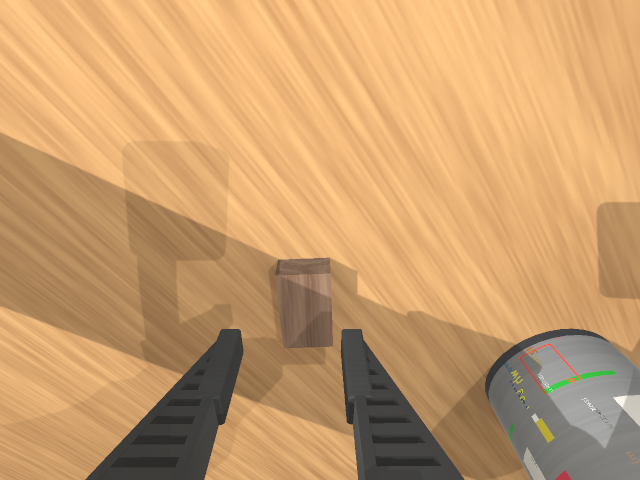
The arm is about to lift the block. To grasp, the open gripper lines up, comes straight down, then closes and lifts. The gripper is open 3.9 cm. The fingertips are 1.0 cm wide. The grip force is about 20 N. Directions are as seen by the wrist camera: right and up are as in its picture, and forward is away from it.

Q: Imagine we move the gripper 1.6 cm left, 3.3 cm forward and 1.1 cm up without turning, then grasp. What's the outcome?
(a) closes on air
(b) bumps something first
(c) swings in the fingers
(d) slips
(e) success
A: b

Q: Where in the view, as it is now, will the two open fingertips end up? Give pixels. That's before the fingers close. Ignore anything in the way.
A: (226, 298) and (304, 298)

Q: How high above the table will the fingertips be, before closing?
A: 0.2 cm

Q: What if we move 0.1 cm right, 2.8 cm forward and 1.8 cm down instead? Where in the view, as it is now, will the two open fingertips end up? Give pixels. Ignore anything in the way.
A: (257, 359) and (338, 359)

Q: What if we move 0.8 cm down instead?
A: (242, 361) and (341, 361)

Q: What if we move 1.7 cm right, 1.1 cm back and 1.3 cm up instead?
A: (282, 315) and (390, 315)
